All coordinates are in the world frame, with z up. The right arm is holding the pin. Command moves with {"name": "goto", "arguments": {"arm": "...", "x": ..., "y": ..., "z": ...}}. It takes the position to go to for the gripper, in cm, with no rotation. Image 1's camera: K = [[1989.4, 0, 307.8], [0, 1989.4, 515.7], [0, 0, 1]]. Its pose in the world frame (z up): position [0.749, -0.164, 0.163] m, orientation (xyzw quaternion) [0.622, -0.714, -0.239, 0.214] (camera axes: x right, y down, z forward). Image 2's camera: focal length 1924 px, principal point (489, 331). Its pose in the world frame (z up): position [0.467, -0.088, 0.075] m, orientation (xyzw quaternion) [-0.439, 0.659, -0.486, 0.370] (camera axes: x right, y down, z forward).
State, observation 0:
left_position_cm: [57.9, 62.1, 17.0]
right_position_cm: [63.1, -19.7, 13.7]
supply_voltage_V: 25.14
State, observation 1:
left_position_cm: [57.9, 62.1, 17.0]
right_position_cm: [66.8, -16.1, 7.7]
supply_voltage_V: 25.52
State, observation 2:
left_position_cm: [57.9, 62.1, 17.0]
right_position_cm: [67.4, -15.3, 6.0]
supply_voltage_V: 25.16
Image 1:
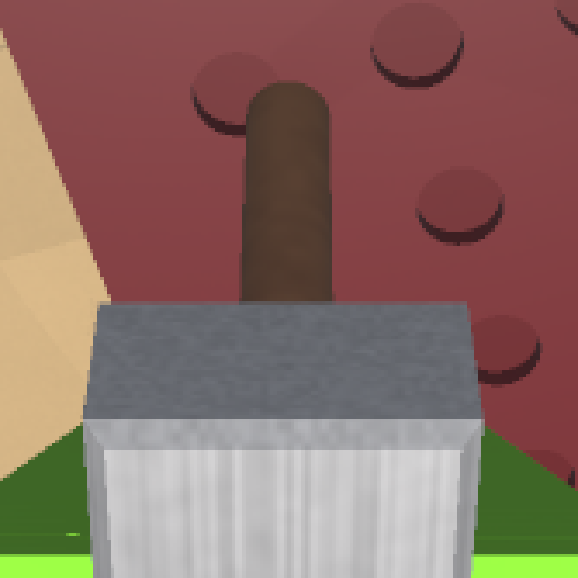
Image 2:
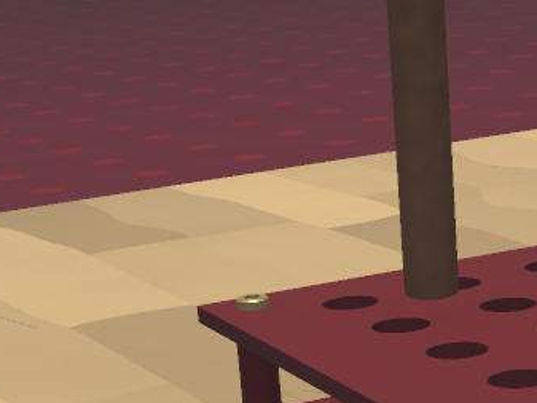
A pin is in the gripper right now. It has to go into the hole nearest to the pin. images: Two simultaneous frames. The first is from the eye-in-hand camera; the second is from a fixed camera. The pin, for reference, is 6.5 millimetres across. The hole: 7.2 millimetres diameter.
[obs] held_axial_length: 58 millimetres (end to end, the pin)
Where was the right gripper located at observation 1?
[66.8, -16.1, 7.7]

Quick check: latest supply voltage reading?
25.16 V

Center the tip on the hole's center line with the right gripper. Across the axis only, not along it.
{"name": "goto", "arguments": {"arm": "right", "x": 67.5, "y": -14.9, "z": 6.0}}

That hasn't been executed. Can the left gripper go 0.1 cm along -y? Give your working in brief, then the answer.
Now at [57.9, 62.1, 17.0]
Move by [0.0, -0.1, 0.0]
x: 57.9 + 0.0 = 57.9
y: 62.1 - 0.1 = 62.0
z: 17.0 + 0.0 = 17.0
=> {"name": "goto", "arguments": {"arm": "left", "x": 57.9, "y": 62.0, "z": 17.0}}
